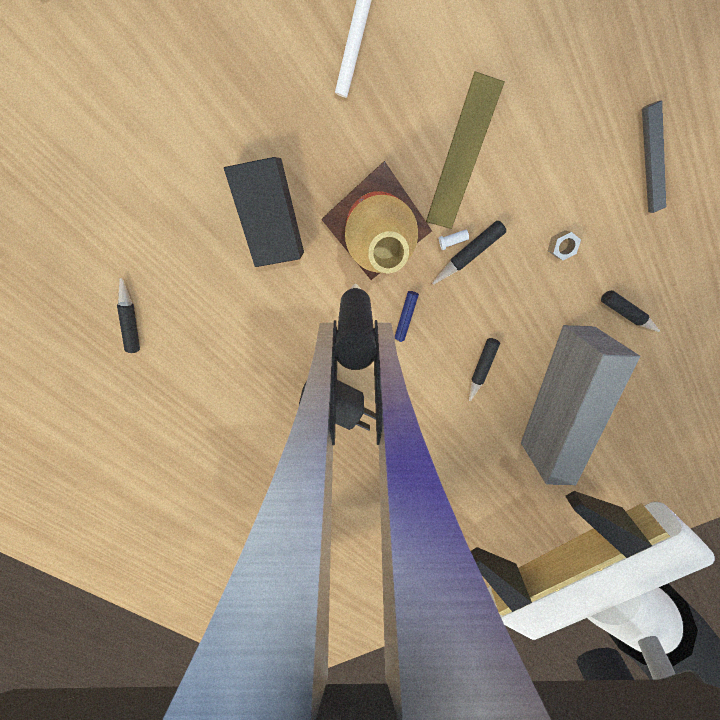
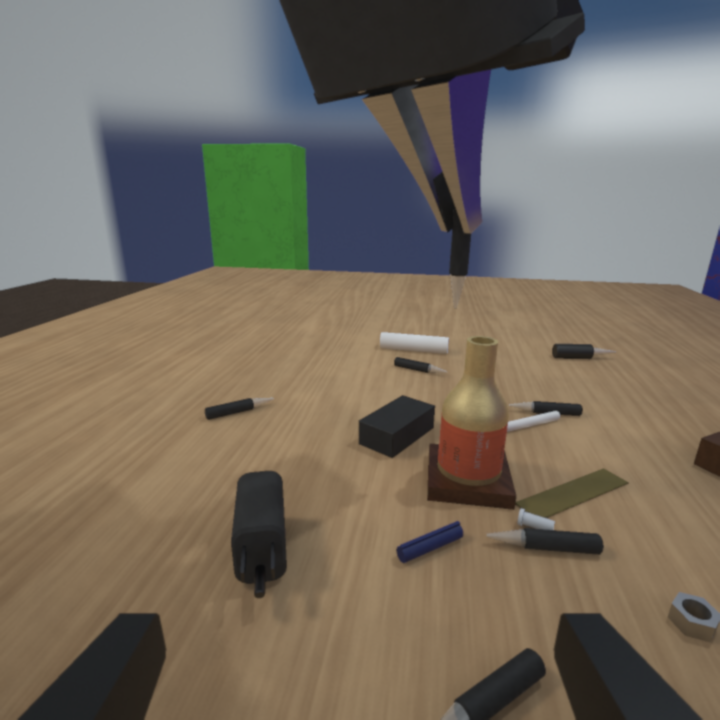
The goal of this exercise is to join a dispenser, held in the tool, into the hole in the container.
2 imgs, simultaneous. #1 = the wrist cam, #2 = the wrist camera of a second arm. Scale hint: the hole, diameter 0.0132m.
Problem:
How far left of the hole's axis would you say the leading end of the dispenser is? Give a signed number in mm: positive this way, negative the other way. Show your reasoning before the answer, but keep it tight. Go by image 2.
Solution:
Tip at (455, 308), hole at (482, 340)
Gap along the axis ≈ 17.8 mm
Pushed straight in, it lands at (452, 337)
Its miss has a component of 29.8 px left
Scale that way ≈ 1.76 px/mm
Offset = 29.8 / 1.76 = 16.9 mm
Answer: 16.9
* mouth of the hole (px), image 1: (388, 252)
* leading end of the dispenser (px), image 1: (355, 285)
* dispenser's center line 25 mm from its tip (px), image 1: (355, 307)
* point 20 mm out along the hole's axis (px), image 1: (393, 264)
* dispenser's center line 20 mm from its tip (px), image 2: (458, 273)
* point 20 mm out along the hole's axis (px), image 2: (486, 306)
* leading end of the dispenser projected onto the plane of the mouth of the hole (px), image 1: (355, 274)
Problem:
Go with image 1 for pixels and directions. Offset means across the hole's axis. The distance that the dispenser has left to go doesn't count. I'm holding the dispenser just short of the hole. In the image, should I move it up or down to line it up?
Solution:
up
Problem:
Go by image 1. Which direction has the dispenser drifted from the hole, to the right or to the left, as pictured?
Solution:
It has drifted to the left.
